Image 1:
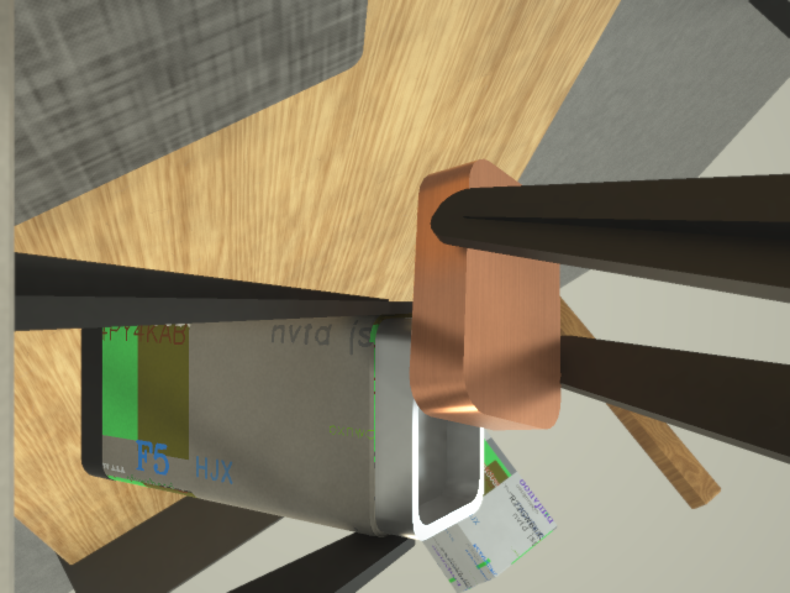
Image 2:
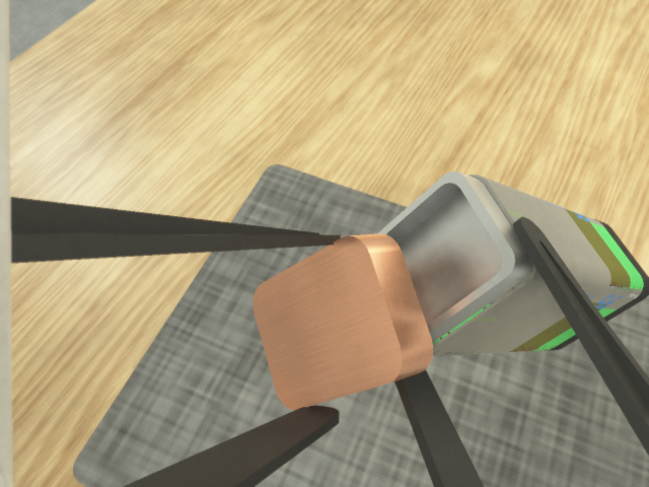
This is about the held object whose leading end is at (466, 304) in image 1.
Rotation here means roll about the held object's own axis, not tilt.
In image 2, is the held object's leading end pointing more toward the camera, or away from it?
Away
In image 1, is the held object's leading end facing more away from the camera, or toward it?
Away
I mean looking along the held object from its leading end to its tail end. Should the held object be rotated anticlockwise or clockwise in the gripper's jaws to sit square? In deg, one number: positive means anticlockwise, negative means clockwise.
23
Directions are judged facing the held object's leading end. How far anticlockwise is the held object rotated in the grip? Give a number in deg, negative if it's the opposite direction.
-23
